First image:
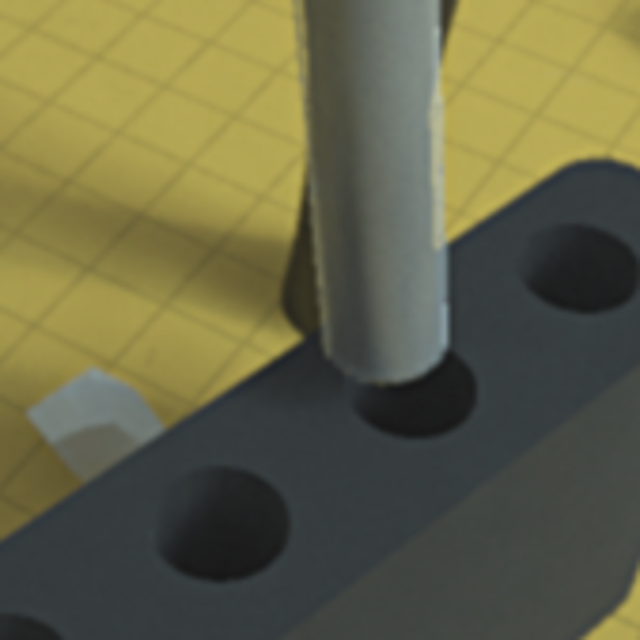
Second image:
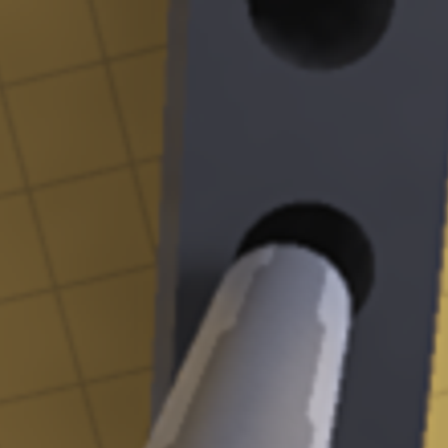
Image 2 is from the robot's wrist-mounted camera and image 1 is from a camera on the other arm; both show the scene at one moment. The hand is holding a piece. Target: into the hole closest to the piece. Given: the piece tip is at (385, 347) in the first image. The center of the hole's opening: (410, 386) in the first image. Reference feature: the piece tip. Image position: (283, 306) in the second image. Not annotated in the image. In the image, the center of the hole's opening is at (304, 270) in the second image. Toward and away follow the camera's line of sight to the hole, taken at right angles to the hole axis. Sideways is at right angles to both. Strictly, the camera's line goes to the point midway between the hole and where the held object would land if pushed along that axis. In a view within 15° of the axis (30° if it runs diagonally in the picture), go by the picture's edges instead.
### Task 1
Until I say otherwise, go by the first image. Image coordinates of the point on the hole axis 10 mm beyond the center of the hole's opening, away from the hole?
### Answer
(420, 328)
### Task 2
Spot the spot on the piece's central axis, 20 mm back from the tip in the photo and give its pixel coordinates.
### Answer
(377, 200)
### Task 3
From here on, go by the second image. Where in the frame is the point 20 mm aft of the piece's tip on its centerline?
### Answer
(263, 373)
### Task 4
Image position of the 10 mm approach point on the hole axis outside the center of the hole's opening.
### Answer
(315, 299)
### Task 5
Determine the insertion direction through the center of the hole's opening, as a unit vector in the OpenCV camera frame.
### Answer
[0.00, -0.18, 0.98]
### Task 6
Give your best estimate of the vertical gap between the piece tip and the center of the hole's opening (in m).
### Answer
0.006
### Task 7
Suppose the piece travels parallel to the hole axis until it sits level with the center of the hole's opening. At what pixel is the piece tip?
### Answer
(277, 289)
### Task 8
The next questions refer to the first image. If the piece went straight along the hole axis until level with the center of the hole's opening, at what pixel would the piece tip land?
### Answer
(381, 382)
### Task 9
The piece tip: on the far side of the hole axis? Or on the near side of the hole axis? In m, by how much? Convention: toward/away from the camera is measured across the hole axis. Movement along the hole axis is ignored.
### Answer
0.000 m
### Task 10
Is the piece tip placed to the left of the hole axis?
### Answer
Yes
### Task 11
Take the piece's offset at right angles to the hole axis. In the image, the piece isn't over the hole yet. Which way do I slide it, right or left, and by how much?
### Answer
Right, 3 mm
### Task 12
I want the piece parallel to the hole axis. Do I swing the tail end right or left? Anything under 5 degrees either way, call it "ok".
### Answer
Right
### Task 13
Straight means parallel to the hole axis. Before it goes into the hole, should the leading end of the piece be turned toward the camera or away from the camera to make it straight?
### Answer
away
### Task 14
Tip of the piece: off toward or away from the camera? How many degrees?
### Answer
Toward, 7°
